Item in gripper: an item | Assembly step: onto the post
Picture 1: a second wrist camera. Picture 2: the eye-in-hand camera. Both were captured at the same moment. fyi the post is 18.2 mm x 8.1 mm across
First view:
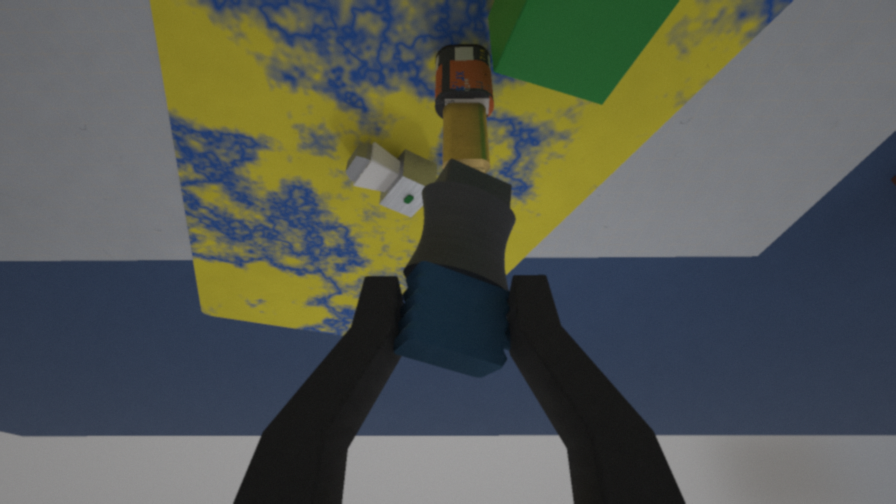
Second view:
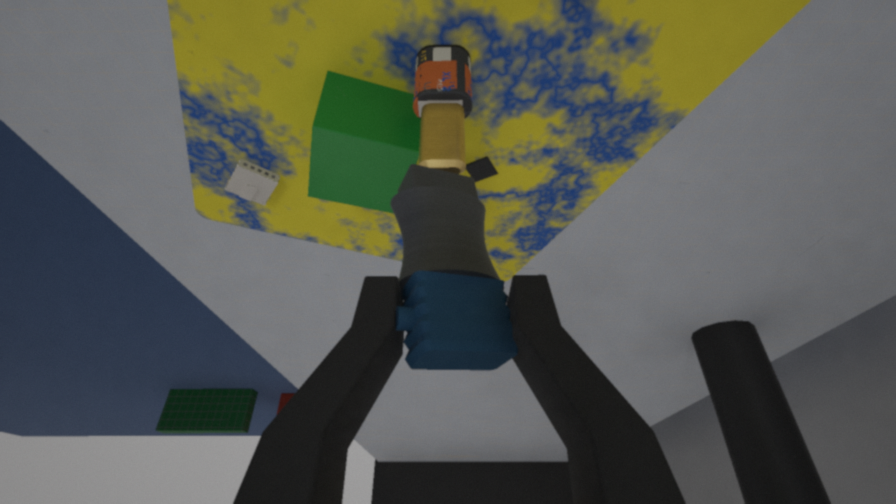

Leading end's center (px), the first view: [472, 183]
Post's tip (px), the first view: [466, 170]
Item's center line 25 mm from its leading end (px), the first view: [465, 238]
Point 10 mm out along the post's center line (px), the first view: [467, 190]
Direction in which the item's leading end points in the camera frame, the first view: [0.14, -0.82, 0.55]
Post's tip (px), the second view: [441, 171]
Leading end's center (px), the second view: [435, 184]
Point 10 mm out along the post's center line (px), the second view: [441, 191]
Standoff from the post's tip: 6.6 mm
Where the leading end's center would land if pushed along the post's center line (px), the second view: [436, 171]
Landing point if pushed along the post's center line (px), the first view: [472, 170]
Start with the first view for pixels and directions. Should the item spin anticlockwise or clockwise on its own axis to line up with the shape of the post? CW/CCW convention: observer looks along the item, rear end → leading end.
Anticlockwise
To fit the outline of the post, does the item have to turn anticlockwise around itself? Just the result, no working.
Yes
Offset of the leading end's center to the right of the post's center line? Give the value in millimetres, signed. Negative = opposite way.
2.2
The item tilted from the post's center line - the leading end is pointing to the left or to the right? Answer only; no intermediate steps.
Right
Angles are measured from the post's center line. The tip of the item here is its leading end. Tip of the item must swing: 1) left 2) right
1
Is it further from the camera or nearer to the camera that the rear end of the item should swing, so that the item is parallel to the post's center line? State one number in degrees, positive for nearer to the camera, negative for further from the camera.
-1
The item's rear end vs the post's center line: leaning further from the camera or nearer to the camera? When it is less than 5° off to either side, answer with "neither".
neither
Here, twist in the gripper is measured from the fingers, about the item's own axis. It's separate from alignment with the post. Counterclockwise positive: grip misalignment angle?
-26°
